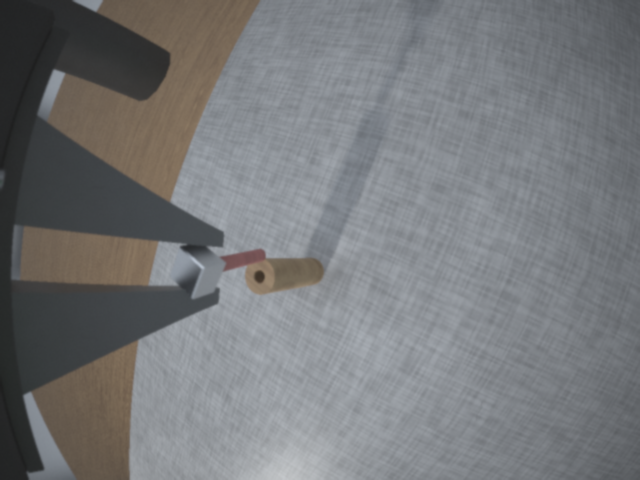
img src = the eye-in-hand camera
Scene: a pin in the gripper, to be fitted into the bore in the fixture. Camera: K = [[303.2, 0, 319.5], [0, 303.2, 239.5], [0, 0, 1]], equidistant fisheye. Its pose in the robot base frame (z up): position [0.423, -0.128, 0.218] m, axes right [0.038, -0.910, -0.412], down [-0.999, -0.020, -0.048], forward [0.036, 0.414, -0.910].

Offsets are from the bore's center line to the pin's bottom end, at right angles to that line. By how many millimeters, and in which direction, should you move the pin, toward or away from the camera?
2.7 mm away from the camera
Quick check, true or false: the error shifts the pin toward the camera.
True
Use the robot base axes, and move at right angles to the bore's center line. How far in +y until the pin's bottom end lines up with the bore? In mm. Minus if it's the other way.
1.7
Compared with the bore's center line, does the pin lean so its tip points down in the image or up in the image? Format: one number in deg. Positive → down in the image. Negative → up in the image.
-7.6
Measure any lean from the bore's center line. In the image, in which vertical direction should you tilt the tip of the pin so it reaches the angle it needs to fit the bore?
Down
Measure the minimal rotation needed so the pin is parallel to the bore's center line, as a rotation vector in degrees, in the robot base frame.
[-3, 7, 0]
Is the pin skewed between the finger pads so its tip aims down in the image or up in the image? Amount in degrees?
Up, 9.3°
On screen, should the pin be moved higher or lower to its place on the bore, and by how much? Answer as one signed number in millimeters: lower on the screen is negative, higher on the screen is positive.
-10.1 mm
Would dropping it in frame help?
Yes
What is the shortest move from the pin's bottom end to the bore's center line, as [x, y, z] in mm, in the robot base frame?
[-10.4, 1.7, 0.0]
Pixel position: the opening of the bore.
(259,276)
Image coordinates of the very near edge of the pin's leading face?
(266,254)
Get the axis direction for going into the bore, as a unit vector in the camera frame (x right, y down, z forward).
[0.41, 0.05, 0.91]
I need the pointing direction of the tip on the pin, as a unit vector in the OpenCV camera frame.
[0.36, -0.08, 0.93]
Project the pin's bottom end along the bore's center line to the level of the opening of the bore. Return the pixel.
(262,255)
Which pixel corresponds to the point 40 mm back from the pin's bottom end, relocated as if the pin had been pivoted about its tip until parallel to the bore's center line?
(198,254)
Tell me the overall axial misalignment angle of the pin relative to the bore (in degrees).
8.0°
